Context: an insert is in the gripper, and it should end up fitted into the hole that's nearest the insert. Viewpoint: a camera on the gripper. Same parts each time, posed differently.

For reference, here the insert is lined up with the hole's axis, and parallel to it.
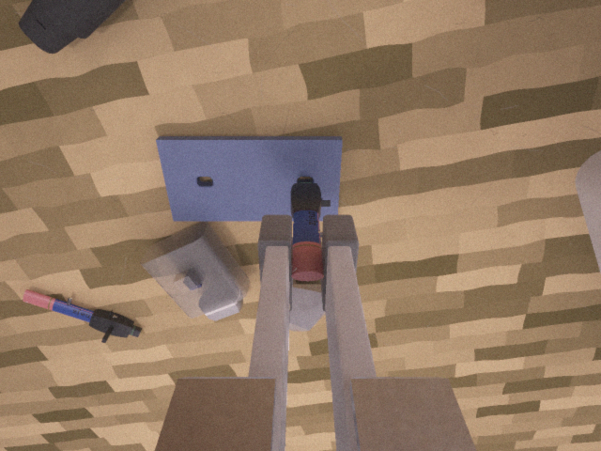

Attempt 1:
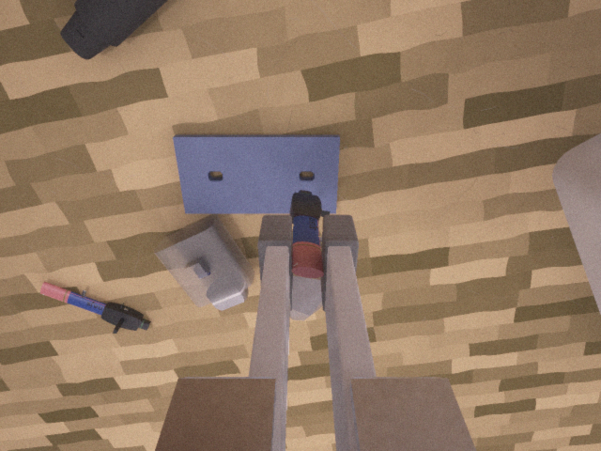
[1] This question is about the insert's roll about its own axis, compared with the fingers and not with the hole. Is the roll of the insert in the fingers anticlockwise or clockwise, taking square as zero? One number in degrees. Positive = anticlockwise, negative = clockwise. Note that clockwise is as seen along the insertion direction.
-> -9
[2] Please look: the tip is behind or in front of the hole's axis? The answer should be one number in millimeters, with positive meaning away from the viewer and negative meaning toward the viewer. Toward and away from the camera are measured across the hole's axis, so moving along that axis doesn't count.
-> 2.0
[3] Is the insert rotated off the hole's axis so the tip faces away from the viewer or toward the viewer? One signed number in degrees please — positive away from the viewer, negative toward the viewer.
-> 2
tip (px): [304, 194]
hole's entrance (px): [306, 176]
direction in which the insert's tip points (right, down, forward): [0.00, -0.43, 0.90]

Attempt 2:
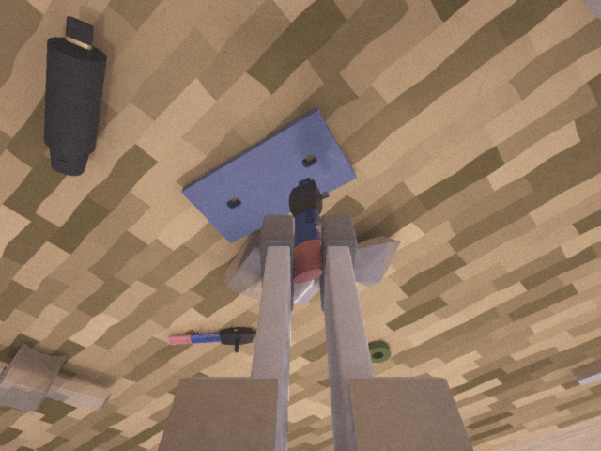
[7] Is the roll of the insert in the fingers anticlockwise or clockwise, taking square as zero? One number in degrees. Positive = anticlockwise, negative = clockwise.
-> 26
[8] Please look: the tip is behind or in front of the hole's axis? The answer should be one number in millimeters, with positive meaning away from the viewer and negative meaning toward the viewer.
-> 1.7
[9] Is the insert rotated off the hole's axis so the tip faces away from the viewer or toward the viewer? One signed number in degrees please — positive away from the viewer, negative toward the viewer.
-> 6
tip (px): [305, 182]
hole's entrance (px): [309, 161]
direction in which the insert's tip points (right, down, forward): [0.00, -0.53, 0.85]

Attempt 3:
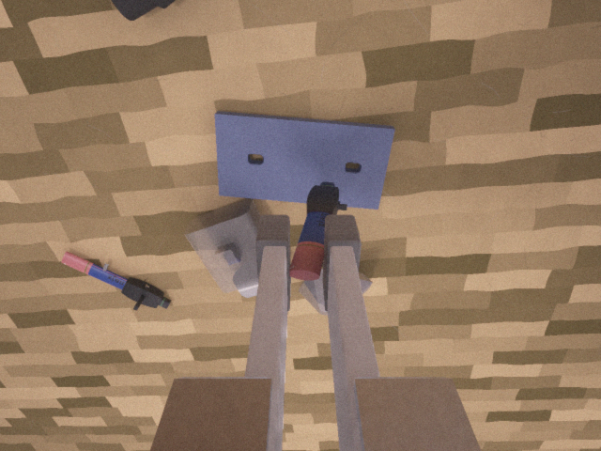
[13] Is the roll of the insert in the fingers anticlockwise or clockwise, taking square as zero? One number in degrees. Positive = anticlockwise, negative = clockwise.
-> 0
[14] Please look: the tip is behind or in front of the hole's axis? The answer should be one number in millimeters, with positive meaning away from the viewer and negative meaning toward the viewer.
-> 3.0
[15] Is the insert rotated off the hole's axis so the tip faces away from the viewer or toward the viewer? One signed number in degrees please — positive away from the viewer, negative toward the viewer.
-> 2
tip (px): [327, 185]
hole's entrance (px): [352, 167]
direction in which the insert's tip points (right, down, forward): [0.17, -0.50, 0.85]

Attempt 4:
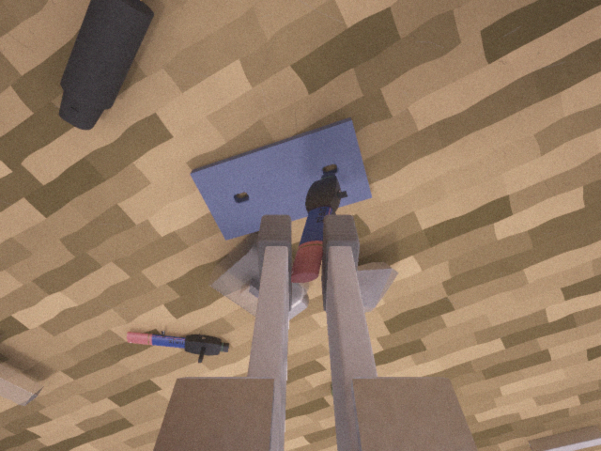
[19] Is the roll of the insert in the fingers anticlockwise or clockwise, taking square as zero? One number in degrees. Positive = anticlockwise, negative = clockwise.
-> 22
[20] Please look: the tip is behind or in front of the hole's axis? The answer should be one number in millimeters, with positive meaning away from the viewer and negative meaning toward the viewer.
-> -1.7
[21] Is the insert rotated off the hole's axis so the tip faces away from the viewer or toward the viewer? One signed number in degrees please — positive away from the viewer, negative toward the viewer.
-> -2
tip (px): [328, 177]
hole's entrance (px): [330, 170]
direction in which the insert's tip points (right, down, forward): [0.18, -0.57, 0.80]

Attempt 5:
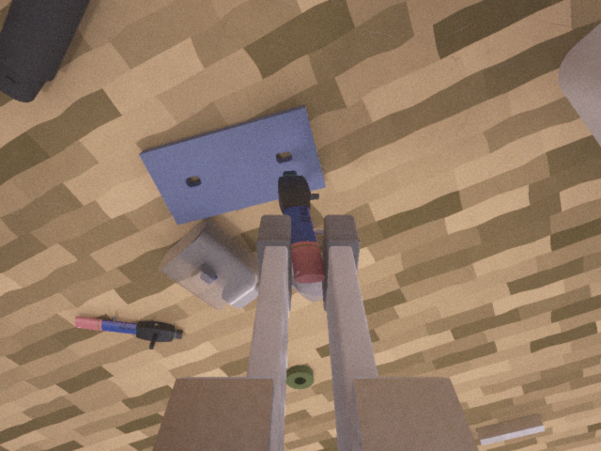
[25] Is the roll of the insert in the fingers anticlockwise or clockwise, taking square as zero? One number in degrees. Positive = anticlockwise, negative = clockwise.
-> 0
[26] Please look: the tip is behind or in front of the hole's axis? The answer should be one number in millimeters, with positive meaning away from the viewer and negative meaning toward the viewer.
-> 2.6
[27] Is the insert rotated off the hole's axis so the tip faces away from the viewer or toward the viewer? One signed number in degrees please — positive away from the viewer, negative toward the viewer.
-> -3
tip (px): [289, 174]
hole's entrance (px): [283, 157]
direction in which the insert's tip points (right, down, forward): [-0.12, -0.59, 0.80]
